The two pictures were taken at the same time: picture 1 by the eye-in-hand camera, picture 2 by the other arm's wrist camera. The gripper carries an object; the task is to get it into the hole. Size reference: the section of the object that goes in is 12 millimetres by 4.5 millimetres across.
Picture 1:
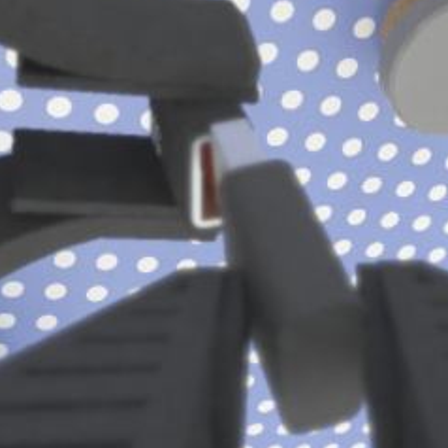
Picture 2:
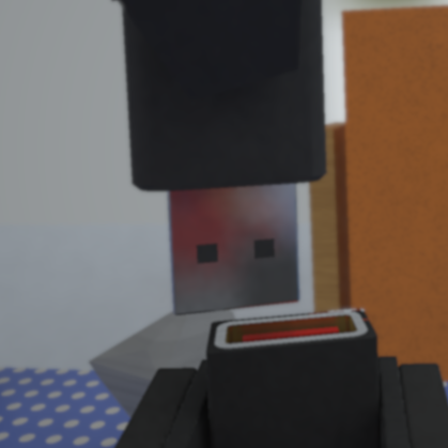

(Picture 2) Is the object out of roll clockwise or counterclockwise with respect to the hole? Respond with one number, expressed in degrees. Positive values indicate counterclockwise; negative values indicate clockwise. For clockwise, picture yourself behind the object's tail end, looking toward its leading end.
5

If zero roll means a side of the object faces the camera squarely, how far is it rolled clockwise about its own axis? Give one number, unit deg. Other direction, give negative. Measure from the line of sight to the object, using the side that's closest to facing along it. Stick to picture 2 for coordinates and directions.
-3

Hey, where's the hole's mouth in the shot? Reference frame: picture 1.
(219, 180)

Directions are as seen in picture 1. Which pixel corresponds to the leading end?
(231, 160)

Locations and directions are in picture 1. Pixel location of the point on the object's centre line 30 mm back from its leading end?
(307, 335)

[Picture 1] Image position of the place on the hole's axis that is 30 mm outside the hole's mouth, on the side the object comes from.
(295, 347)

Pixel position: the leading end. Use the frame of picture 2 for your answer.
(237, 302)

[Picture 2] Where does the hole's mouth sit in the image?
(291, 328)

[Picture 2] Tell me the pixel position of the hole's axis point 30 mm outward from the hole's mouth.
(278, 23)

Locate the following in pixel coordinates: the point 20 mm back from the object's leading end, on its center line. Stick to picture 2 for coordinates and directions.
(228, 98)

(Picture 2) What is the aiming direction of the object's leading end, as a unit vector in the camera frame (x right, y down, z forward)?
[0.02, 1.00, 0.09]

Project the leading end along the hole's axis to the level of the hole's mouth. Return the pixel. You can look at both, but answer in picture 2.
(238, 331)

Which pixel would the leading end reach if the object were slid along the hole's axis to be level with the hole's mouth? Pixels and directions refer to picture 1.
(224, 146)

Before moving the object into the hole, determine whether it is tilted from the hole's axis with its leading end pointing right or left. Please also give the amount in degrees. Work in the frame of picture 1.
Right, 1°

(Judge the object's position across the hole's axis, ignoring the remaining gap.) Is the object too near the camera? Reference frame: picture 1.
Yes
